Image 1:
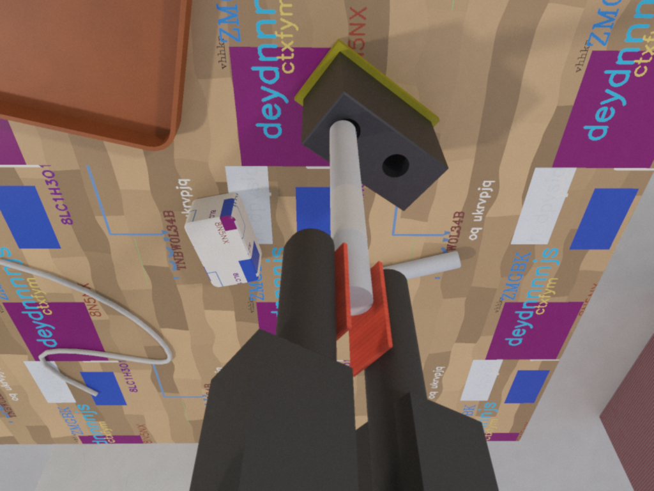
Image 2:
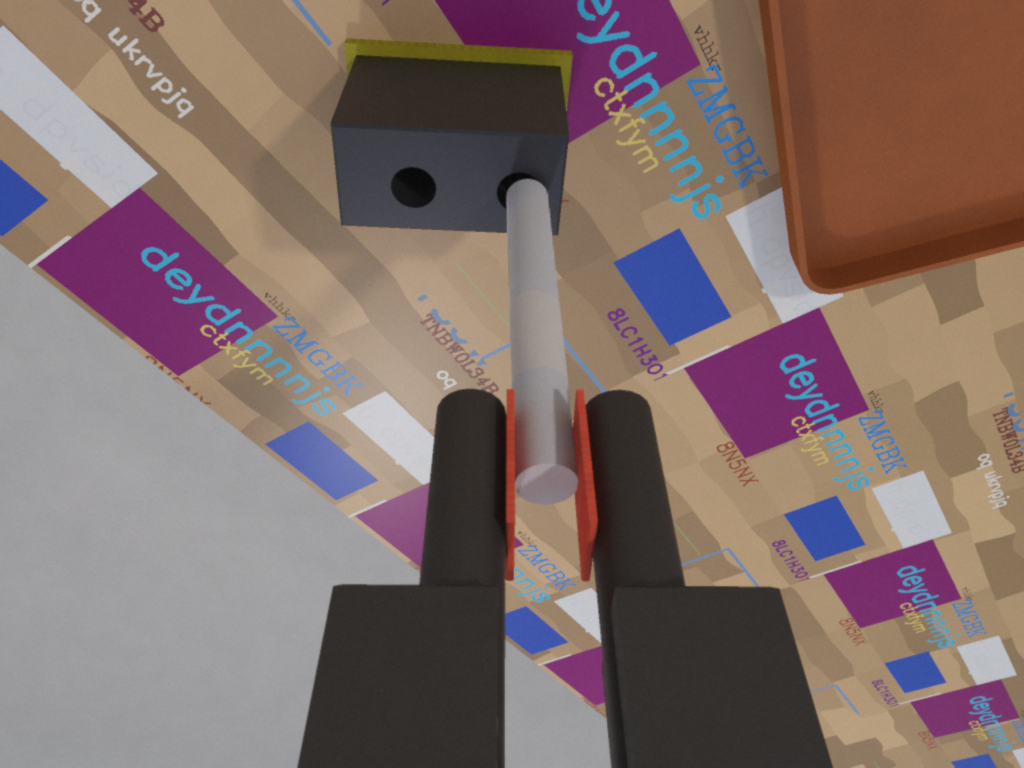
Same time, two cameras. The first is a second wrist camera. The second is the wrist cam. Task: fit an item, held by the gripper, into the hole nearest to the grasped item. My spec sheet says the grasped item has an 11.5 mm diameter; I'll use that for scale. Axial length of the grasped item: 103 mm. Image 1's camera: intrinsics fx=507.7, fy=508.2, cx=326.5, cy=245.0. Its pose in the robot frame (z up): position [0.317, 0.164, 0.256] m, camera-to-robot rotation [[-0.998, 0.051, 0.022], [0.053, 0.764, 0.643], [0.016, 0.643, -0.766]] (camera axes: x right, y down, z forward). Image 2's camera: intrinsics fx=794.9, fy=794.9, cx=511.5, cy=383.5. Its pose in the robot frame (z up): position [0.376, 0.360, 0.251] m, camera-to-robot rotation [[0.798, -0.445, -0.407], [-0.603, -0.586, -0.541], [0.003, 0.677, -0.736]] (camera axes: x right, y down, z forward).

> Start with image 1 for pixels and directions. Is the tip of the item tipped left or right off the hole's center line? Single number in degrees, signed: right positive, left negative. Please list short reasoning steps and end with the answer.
Tip at [342, 131]
50 mm back along its center line: [346, 195]
If it were straight, that would be at [348, 197]
The difference has a component of 1.6 px left
At about 2.78 px/mm, that's 1.6 / 2.78 = 0.6 mm
Its tail end leans asin(0.6 / 50) = 1° that way, so its tip points right
Answer: 1

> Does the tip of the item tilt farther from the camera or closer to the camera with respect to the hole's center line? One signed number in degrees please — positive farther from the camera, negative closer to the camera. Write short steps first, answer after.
If it were straight, the item would be seen about 28° from end-on
It's seen about 27° from end-on
Its tail end leans 28 - 27 = 1° closer to the camera, so its tip points farther from the camera
Answer: 1

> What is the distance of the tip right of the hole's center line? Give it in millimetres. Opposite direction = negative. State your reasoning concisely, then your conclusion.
Tip at [342, 131], hole at [346, 131]
Gap along the axis ≈ 2.1 mm
Pushed straight in, it lands at [342, 129]
Its miss has a component of 3.8 px left
Scale that way ≈ 2.28 px/mm
Offset = 3.8 / 2.28 = 1.7 mm
Answer: -1.7

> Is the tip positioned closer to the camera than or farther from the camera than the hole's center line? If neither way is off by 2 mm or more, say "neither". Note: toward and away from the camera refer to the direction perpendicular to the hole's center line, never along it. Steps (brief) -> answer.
Image 1: tip at [342, 131], hole at [346, 131]
Image 2: tip at [526, 196], hole at [519, 192]
Let g be the gap along the axis, d the offset away from image 1's camera, and s the offset to the right in image 1
s ≈ -1.7 mm
In image 1 it looks -0.2 mm out along the axis: 0.46 g + 0.89 d + 0.01 s = -0.2
In image 2 it looks 0.9 mm out along the axis: 0.49 g - 0.68 d + 0.55 s = 0.9
Solving: g = 2.0 mm, d = -1.2 mm
Answer: neither

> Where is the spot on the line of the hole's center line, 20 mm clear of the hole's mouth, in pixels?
[348, 154]

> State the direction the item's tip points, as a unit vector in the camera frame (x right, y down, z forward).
[0.00, -0.63, 0.77]

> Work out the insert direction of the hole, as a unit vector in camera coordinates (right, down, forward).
[-0.02, -0.64, 0.77]

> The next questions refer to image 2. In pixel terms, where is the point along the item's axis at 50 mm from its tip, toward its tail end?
[534, 306]

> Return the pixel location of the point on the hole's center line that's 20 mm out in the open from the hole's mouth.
[519, 231]

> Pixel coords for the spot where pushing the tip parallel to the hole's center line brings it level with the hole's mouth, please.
[526, 192]
